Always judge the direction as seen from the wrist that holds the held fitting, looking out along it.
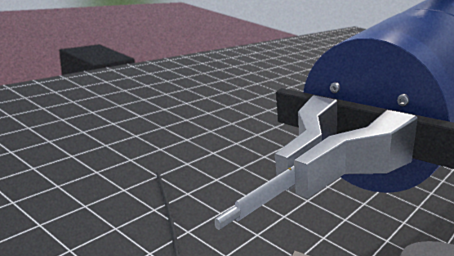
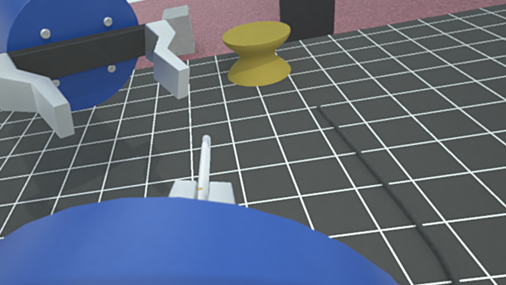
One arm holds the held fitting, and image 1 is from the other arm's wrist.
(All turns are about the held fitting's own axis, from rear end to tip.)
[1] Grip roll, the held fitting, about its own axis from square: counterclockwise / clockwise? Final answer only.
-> Counterclockwise
